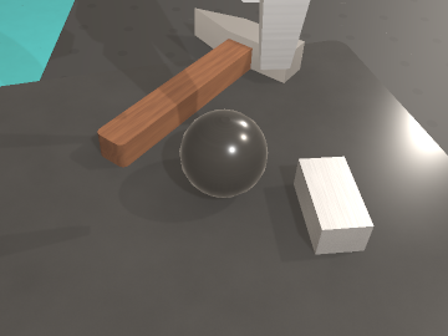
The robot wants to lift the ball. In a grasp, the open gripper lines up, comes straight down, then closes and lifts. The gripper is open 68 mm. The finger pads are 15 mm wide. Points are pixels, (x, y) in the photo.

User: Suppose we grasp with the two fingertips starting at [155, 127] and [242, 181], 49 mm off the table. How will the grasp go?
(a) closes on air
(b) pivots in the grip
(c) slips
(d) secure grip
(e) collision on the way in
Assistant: a
